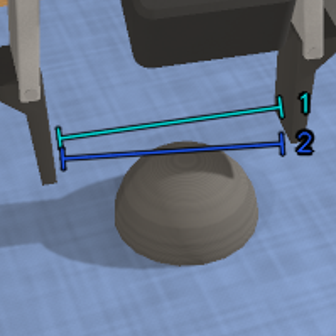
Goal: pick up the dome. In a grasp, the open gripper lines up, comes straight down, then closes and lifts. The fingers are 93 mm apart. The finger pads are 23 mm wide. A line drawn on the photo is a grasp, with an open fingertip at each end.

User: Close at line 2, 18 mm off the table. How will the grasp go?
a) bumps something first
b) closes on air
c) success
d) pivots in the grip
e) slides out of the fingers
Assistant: e
